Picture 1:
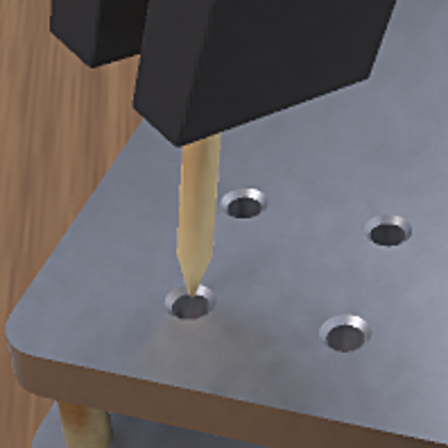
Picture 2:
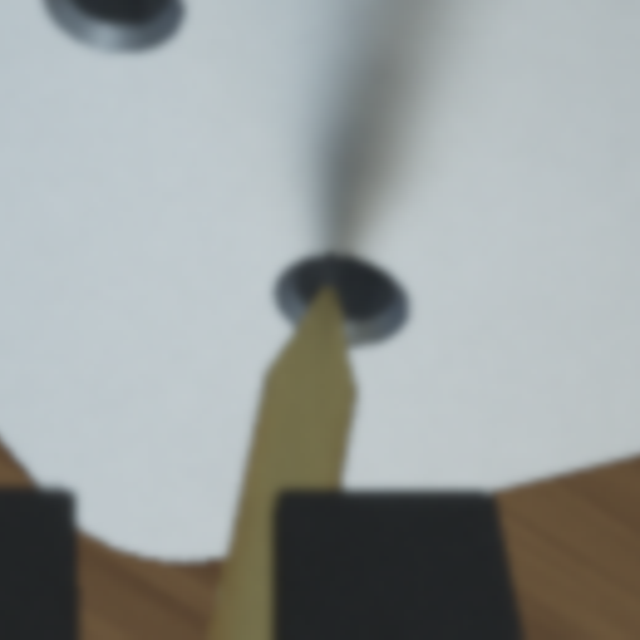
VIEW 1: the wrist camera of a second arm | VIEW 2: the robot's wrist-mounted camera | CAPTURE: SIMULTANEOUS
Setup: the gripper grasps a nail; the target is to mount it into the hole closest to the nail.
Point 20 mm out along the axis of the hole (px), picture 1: (173, 136)
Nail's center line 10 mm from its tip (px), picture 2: (291, 486)
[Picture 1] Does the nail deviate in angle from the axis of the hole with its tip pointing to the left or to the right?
Left
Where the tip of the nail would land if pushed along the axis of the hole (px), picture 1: (192, 296)
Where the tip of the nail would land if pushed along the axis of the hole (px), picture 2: (329, 288)
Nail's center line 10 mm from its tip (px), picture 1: (197, 210)
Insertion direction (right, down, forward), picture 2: [0.17, -0.58, 0.79]
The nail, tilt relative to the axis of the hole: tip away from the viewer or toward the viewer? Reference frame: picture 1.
Toward
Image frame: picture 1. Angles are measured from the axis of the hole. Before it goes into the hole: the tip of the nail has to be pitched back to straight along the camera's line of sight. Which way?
Away from the lens
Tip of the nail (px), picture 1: (192, 295)
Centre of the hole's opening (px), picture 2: (341, 300)
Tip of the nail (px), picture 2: (328, 292)
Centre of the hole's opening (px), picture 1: (190, 302)
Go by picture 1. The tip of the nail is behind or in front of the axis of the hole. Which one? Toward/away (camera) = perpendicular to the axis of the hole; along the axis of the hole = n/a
Behind
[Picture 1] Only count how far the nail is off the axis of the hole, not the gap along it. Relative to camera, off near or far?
Far
